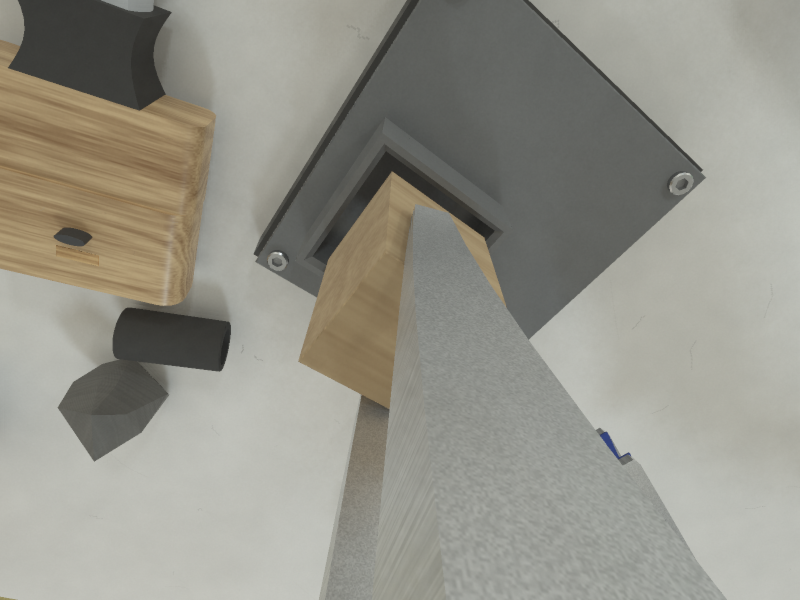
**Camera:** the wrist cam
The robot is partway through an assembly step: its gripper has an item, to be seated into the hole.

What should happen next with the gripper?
It's lined up and straight, so slide it straight in.
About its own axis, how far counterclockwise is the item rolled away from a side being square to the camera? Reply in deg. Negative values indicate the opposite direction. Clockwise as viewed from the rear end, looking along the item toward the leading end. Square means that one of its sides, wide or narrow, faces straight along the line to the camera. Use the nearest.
-36
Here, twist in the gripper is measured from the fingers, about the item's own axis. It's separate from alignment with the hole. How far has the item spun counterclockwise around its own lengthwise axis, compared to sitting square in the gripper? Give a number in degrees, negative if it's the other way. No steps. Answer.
-21
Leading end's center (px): [405, 248]
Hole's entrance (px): [402, 246]
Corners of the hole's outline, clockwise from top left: [385, 152], [495, 233], [415, 322], [311, 259]
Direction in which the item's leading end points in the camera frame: [0.00, -0.54, 0.84]
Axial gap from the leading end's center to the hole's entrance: 2 mm
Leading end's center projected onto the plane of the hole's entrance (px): [405, 244]
